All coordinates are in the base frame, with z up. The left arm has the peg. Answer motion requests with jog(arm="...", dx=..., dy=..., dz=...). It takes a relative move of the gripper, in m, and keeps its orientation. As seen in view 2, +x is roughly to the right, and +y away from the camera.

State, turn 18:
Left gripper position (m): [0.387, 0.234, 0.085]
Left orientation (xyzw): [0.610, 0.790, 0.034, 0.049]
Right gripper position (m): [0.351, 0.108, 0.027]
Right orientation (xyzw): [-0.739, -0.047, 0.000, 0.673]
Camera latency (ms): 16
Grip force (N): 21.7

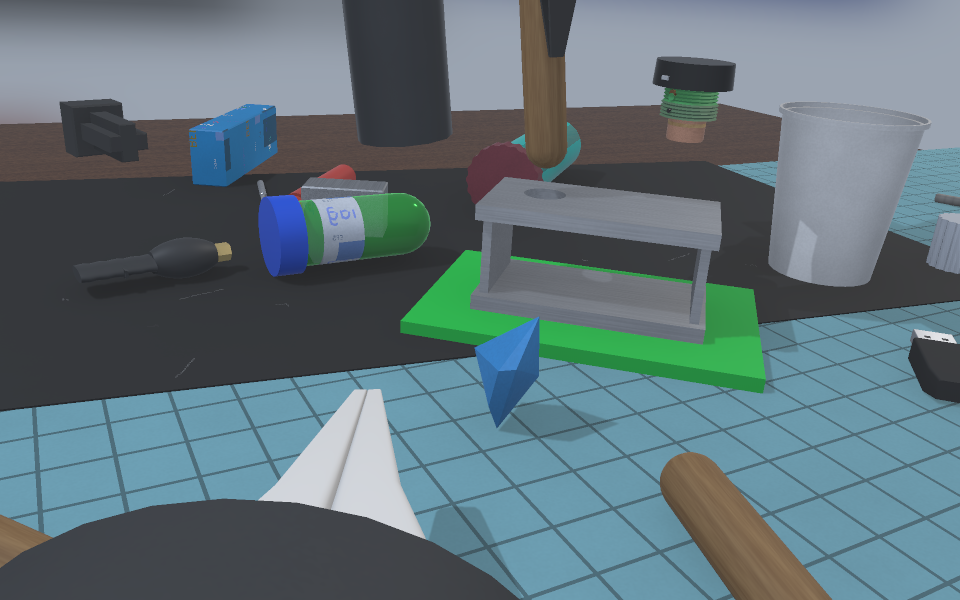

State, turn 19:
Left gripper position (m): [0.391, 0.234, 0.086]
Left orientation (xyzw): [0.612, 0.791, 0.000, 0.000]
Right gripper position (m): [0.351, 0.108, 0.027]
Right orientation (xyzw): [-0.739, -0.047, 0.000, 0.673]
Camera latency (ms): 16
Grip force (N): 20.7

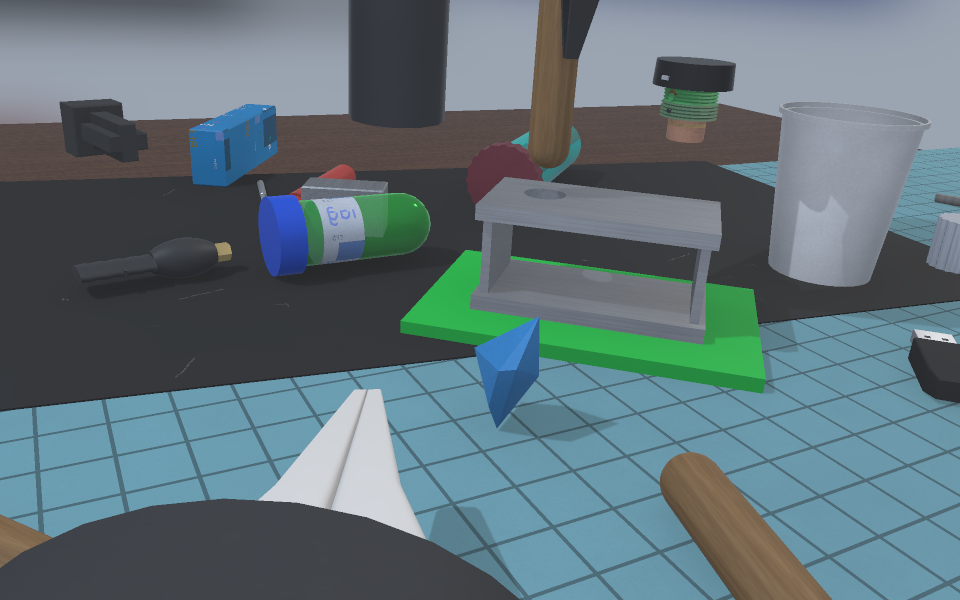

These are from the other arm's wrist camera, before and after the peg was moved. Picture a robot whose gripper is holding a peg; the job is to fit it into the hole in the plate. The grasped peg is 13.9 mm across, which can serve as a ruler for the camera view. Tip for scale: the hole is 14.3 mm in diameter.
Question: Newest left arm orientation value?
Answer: [0.612, 0.791, 0.000, 0.000]
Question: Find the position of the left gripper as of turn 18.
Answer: [0.387, 0.234, 0.085]
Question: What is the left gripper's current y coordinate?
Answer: 0.234 m
